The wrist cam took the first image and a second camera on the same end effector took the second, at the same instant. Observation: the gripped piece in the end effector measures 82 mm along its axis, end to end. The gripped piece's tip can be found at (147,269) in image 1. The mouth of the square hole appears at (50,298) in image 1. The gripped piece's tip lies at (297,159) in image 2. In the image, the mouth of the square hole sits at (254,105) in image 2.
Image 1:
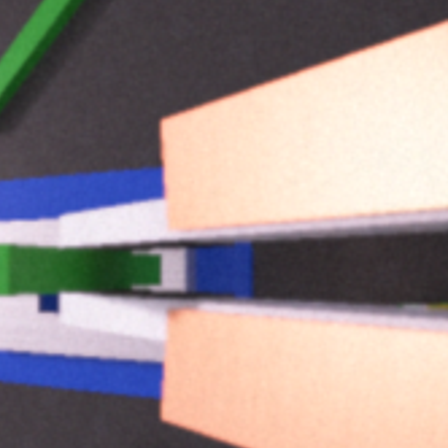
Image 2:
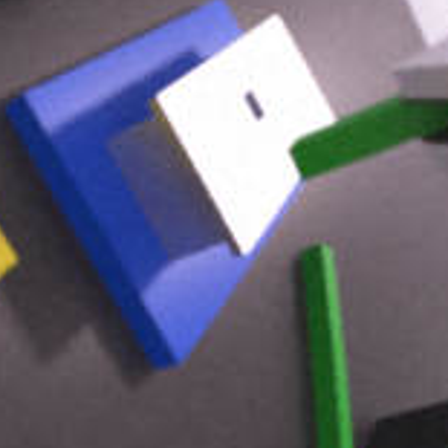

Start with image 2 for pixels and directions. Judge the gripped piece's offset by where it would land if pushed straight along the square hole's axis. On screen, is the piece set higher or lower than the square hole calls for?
lower
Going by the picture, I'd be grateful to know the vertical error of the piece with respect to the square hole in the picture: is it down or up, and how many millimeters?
Down, 15.5 mm
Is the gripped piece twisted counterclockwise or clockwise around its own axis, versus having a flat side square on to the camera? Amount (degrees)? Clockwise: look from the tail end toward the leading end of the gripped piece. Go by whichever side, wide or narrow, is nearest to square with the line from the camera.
Unclear from this view: probably between 7.0 degrees clockwise and 30.0 degrees counterclockwise. A closer look or another angle would help.
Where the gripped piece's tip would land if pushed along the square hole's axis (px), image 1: (168,266)
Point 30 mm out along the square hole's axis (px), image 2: (353,55)
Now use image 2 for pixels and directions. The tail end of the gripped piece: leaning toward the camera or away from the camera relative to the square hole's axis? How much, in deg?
Toward, 1.4 degrees
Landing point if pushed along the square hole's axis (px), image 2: (223,191)
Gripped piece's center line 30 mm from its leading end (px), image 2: (428,107)
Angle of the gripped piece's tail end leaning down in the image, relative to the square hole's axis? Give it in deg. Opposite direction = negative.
+2.9
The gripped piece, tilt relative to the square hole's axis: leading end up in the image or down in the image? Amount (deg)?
Up, 2.9 degrees
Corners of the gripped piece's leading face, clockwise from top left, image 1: (133,254), (161,253), (161,285), (133,285)
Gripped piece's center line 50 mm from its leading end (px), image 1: (70,269)
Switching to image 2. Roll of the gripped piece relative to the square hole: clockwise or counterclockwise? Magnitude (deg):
Unclear from this view: probably between 15.0 degrees clockwise and 13.0 degrees counterclockwise. A closer look or another angle would help.
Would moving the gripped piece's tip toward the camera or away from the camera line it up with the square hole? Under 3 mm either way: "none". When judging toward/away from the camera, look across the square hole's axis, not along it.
Away
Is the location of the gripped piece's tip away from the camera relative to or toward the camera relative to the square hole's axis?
Toward
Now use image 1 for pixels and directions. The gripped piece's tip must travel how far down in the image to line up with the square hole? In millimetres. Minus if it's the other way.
+3.2
